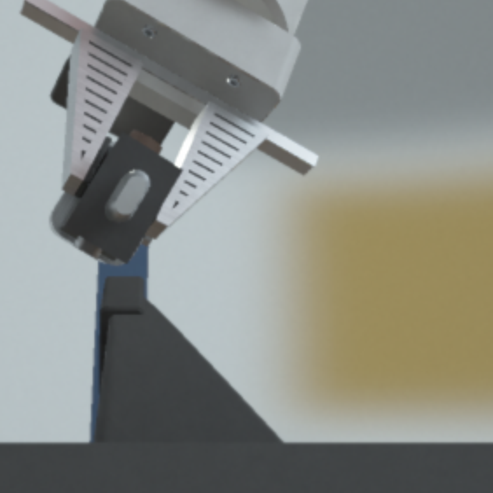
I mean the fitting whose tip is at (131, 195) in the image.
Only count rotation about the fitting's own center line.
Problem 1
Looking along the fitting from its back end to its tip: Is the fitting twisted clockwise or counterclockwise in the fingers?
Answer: Counterclockwise
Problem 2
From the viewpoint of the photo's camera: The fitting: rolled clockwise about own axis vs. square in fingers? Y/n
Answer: Yes
